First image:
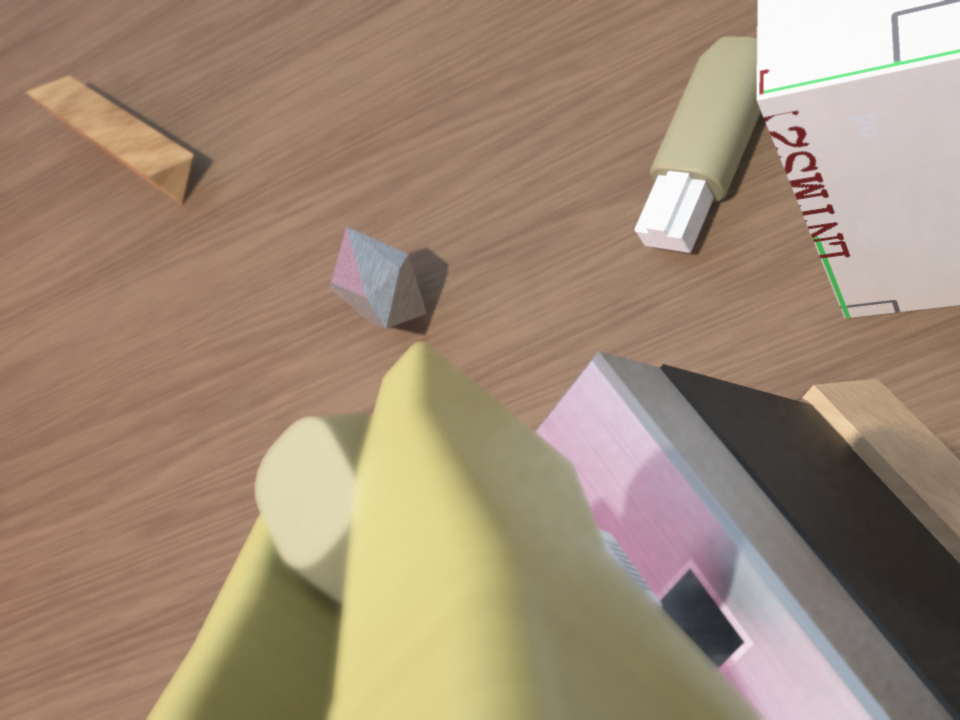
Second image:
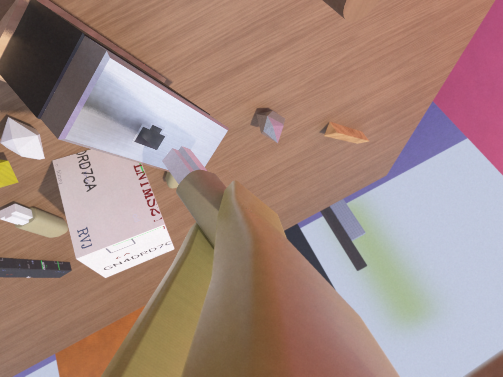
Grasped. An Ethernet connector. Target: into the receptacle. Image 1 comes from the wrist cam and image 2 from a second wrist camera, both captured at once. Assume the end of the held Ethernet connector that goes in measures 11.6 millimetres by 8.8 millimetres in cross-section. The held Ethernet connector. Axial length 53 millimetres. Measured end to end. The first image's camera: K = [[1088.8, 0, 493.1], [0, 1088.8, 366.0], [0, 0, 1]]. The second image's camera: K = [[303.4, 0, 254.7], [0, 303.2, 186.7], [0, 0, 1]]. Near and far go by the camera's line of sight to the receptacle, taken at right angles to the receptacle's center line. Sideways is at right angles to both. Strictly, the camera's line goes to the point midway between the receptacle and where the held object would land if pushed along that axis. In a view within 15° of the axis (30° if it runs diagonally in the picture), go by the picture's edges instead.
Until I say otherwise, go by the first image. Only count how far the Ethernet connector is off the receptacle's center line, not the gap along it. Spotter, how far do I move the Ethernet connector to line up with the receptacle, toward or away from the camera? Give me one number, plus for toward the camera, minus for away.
+3.5 mm
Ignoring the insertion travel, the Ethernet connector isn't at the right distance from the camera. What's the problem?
It's too far from the camera.
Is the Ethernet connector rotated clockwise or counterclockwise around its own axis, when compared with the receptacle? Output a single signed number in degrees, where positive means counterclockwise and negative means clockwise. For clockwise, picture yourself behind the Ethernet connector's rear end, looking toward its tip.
1
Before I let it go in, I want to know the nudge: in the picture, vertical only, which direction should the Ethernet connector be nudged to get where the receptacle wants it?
Down
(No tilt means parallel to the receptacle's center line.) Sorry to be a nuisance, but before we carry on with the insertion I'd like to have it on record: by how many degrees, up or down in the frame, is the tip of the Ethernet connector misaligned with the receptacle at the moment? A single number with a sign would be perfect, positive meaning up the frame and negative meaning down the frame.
-8°
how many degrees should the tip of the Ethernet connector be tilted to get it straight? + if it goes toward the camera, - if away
+8°
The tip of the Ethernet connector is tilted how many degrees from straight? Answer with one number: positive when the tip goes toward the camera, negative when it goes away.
-8°
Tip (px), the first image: (617, 586)
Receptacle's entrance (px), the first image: (700, 621)
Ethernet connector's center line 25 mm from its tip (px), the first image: (496, 549)
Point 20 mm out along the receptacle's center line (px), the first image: (599, 621)
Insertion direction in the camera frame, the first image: [0.70, 0.16, 0.69]
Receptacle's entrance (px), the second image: (150, 138)
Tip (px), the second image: (177, 157)
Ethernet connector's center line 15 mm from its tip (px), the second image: (196, 183)
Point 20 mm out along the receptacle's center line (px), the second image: (179, 164)
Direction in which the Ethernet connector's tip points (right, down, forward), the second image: [-0.59, -0.69, 0.42]
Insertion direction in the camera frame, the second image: [-0.70, -0.54, 0.46]
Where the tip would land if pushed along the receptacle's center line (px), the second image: (160, 142)
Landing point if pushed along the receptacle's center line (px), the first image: (676, 588)
